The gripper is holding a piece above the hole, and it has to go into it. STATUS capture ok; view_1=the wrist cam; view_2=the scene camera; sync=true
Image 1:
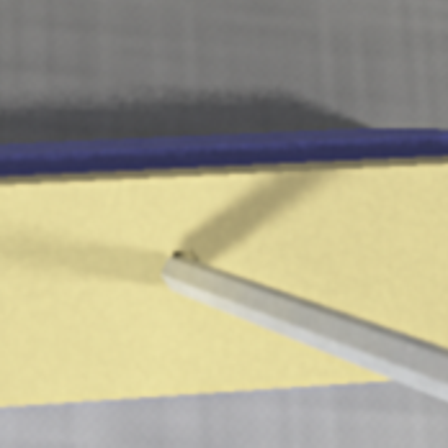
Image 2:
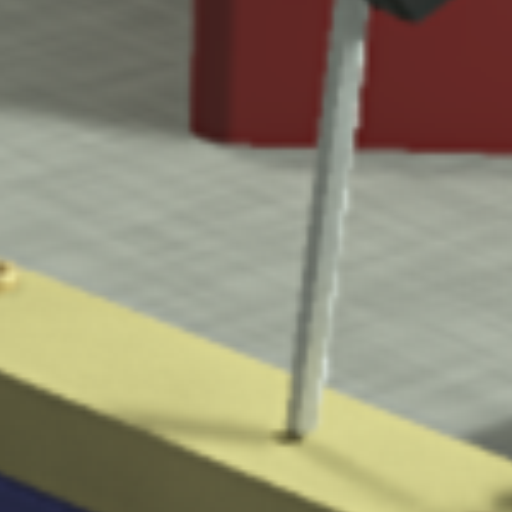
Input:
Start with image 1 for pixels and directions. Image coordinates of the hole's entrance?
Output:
[185, 268]

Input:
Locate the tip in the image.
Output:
[176, 273]

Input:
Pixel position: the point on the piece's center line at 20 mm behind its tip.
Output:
[303, 320]

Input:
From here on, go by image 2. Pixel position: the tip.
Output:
[301, 428]

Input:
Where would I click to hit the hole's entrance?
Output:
[285, 436]

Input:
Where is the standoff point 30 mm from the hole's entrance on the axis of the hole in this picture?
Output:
[296, 176]

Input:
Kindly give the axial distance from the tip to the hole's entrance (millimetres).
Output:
1.6

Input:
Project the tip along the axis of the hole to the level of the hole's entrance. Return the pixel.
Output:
[300, 442]

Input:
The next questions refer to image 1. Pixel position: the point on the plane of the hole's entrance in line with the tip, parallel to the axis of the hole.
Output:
[168, 271]

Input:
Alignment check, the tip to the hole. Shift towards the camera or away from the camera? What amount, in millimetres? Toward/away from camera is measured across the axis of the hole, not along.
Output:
1.9 mm away

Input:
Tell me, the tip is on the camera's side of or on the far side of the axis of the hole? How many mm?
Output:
1.9 mm to the camera's side

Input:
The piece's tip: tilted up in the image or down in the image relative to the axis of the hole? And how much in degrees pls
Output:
4.7 deg up

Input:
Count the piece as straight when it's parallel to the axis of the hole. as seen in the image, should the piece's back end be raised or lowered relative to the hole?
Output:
it should be raised.
